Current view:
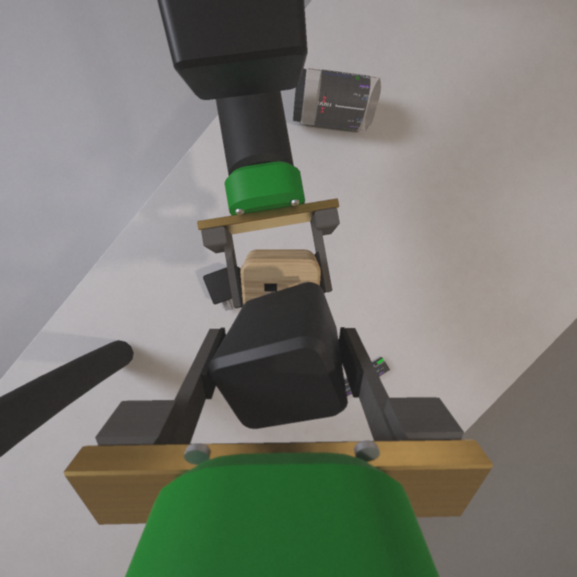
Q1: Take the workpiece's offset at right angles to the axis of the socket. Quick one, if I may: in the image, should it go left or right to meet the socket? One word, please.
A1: left
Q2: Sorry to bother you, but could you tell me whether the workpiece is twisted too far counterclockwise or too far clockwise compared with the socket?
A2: Counterclockwise
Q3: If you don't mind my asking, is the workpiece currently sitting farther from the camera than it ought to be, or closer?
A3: closer
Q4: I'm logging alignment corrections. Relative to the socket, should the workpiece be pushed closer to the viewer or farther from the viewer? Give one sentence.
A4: It should be pushed farther from the viewer.
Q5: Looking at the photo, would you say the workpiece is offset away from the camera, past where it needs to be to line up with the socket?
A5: No
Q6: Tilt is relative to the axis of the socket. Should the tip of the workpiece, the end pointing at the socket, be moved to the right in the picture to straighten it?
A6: No
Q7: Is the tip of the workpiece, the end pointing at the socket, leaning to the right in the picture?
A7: Yes
